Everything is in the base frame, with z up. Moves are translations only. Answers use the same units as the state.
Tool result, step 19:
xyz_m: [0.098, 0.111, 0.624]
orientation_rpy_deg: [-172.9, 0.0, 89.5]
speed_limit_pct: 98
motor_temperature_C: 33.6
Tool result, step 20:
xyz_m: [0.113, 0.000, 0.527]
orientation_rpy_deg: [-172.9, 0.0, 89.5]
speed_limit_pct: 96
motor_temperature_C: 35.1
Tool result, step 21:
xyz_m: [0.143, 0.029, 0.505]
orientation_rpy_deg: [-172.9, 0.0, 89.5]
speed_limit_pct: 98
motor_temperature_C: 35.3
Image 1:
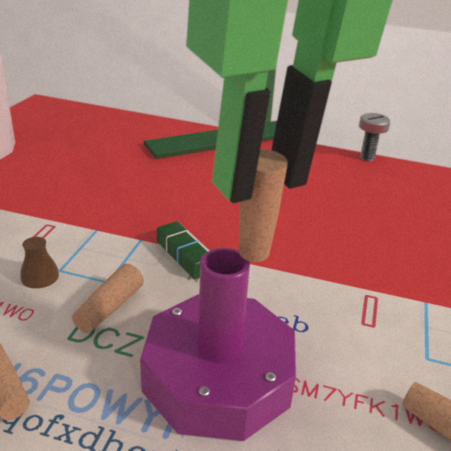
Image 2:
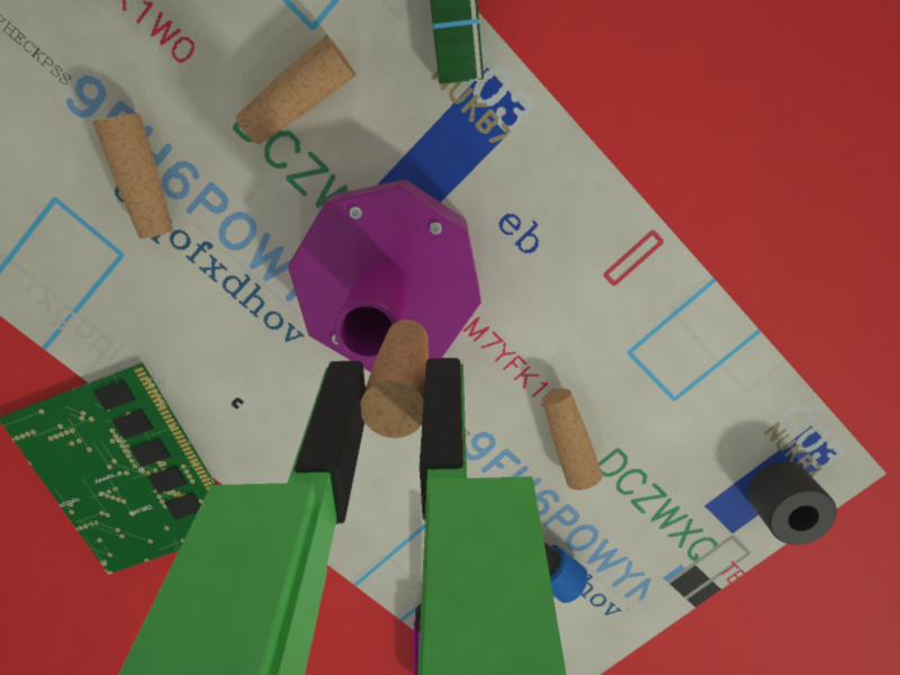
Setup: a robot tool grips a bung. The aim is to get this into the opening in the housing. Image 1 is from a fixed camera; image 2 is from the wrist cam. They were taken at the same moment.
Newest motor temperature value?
35.3 C

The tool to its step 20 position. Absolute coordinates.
[0.113, 0.000, 0.527]
